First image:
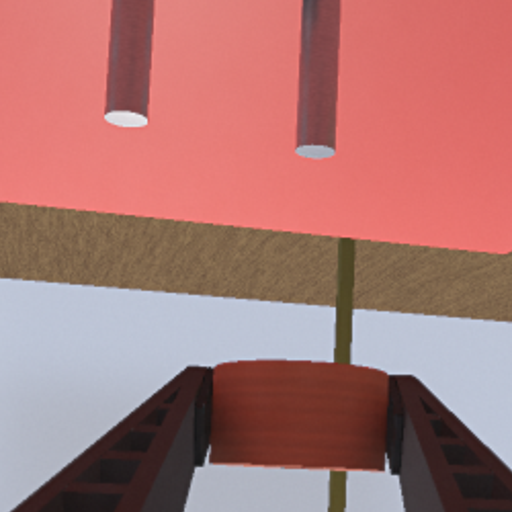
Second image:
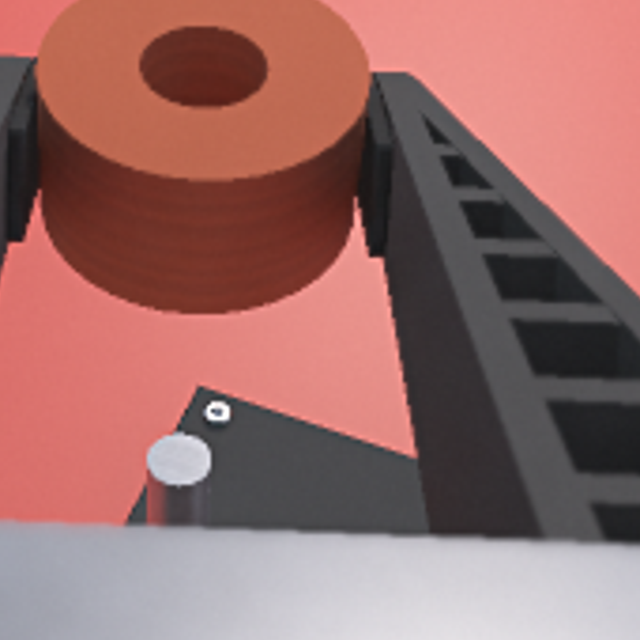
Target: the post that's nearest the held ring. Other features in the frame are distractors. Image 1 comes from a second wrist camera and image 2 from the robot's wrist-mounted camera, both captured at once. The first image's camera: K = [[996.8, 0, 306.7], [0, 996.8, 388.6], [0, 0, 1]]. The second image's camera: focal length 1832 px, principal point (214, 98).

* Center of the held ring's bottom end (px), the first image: (301, 370)
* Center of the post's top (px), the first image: (315, 151)
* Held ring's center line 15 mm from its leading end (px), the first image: (297, 458)
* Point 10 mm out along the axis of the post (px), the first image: (313, 207)
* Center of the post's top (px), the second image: (179, 459)
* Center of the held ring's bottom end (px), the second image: (197, 201)
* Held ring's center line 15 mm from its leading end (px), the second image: (203, 80)
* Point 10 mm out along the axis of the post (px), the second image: (181, 399)
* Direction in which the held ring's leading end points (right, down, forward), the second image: [-0.04, 0.76, 0.64]
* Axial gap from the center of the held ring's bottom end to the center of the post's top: 39 mm
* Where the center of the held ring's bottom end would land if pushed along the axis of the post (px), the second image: (187, 460)
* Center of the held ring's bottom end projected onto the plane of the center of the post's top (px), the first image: (310, 151)
